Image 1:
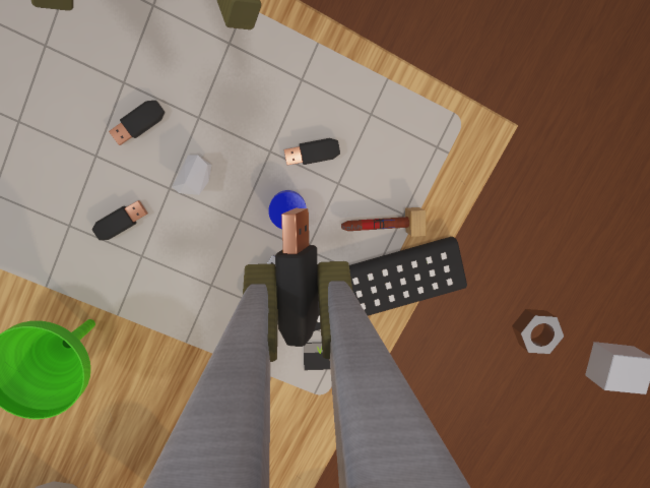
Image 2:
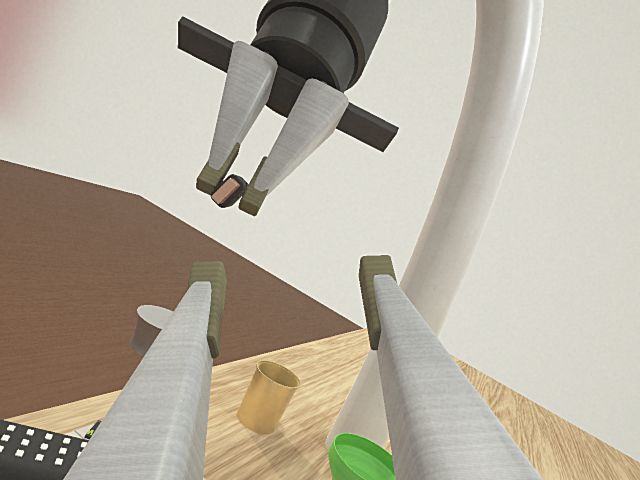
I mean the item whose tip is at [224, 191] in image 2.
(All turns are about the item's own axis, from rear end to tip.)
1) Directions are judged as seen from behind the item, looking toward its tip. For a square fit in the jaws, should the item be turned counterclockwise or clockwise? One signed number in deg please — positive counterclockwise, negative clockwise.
-20
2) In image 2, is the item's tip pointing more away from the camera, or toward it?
Toward
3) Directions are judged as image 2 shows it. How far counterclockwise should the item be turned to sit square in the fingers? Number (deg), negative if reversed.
20
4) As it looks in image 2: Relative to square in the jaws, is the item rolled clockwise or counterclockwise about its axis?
Clockwise
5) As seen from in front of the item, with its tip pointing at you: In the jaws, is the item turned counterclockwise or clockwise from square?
Clockwise
